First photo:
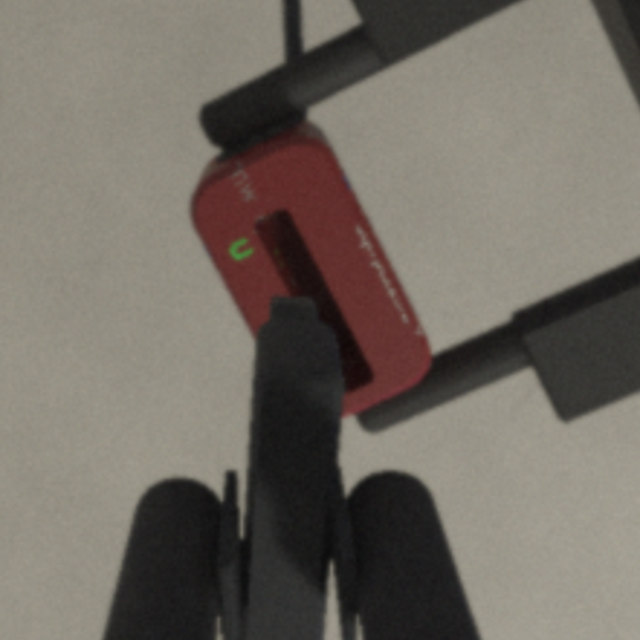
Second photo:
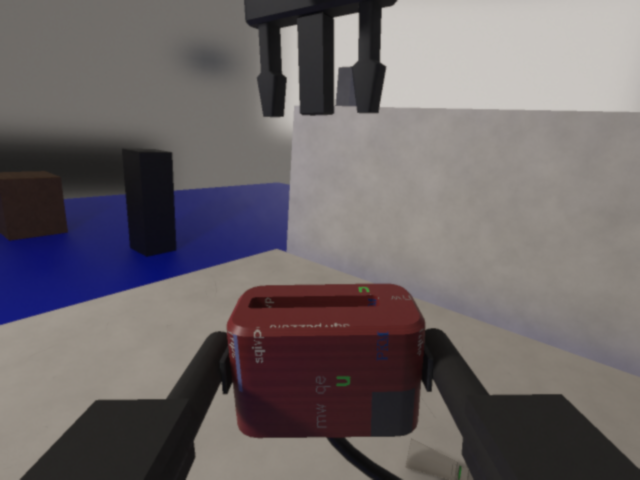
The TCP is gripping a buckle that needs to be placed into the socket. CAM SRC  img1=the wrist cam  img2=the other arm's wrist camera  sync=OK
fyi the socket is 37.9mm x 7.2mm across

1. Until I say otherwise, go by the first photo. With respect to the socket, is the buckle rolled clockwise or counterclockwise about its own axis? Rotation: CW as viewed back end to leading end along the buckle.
Clockwise
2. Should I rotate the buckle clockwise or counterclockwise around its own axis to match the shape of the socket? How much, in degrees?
Counterclockwise, 31 deg
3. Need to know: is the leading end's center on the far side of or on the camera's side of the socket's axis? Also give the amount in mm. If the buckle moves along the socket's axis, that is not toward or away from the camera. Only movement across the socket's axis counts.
Far side, 0.4 mm
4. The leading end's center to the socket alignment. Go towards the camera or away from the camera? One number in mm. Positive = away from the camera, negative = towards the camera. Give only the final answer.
-0.4
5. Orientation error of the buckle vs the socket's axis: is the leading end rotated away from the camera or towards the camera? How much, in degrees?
0 deg
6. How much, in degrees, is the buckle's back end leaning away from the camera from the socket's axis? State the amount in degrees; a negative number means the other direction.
0
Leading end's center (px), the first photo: (284, 411)
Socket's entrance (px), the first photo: (315, 302)
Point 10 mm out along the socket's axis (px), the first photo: (317, 318)
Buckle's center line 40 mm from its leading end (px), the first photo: (285, 561)
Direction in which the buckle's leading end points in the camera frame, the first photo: [0.02, -0.18, 0.98]
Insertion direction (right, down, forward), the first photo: [0.02, -0.19, 0.98]
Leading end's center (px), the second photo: (317, 115)
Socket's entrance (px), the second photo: (314, 301)
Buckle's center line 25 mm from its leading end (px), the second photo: (315, 7)
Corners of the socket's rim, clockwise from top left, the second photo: (251, 297), (377, 295), (380, 306), (247, 308)
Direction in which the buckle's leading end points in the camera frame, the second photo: [0.01, 0.96, 0.29]
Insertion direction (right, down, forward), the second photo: [0.02, 0.96, 0.29]
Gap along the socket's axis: 51.8 mm
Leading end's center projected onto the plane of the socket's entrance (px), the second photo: (321, 292)
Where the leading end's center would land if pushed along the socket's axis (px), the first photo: (282, 307)
